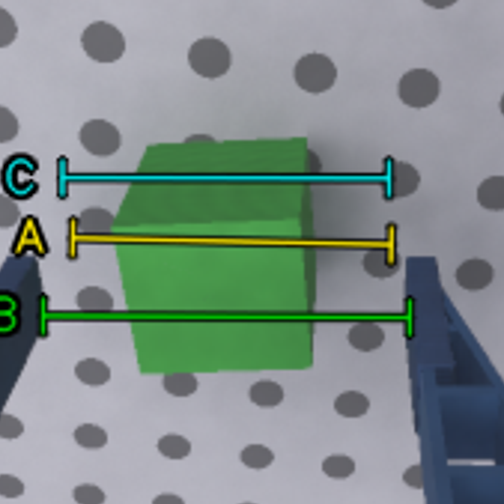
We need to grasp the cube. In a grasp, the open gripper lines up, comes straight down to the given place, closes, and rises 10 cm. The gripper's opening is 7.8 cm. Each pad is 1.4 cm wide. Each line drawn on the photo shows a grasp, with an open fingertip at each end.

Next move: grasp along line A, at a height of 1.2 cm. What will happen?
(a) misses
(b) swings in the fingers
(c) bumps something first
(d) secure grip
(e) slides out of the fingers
d
